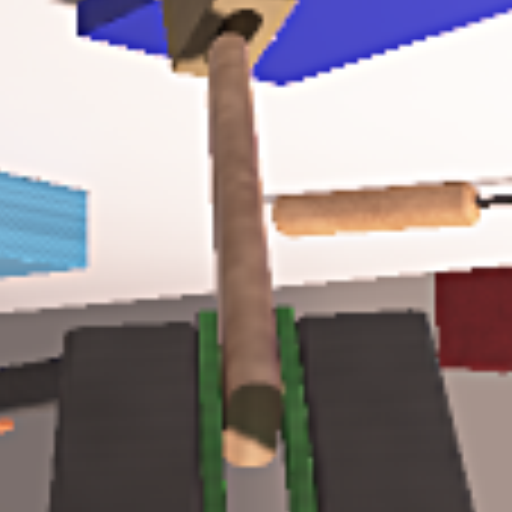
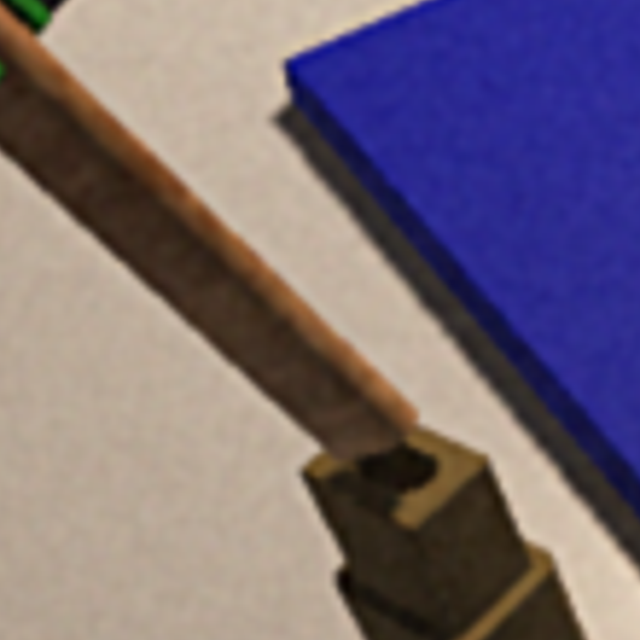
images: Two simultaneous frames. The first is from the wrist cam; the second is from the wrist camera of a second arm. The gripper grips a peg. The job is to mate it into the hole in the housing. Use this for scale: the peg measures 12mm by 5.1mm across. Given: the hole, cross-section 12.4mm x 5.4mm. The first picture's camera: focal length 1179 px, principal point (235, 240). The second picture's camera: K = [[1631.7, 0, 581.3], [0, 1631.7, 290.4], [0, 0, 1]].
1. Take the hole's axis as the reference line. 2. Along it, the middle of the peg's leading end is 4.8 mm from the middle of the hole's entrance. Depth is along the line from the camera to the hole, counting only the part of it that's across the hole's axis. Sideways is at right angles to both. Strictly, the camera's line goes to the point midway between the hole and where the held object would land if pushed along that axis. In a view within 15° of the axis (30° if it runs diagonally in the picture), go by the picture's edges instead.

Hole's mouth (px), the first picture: (232, 39)
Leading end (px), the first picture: (227, 74)
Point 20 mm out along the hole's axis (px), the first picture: (255, 168)
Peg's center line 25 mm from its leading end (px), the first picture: (236, 194)
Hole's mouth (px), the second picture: (390, 462)
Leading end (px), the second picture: (375, 435)
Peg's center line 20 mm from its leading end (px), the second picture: (227, 295)
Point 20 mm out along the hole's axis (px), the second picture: (314, 302)
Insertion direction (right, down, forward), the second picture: [0.28, 0.78, 0.56]
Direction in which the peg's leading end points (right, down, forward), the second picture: [0.61, 0.67, 0.43]
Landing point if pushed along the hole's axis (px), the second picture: (392, 472)
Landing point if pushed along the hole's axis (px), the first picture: (222, 44)
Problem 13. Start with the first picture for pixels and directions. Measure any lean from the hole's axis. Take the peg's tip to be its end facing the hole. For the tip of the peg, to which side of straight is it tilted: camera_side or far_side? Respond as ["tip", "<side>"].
["tip", "far_side"]
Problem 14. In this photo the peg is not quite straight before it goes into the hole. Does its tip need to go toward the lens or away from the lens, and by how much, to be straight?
Toward the lens, 21°
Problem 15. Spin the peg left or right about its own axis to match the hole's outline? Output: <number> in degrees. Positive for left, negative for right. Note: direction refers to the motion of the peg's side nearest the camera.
-17
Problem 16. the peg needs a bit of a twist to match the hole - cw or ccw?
cw
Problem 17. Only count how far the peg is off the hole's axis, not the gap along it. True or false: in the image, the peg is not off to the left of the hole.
False
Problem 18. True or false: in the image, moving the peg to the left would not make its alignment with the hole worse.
False
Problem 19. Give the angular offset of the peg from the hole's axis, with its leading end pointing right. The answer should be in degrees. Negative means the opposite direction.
3
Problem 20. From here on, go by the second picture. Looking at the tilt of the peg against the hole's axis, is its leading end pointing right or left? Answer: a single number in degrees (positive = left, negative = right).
-19
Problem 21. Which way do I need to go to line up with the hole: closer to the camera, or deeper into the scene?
Deeper into the scene.
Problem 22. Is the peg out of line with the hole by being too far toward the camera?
Yes
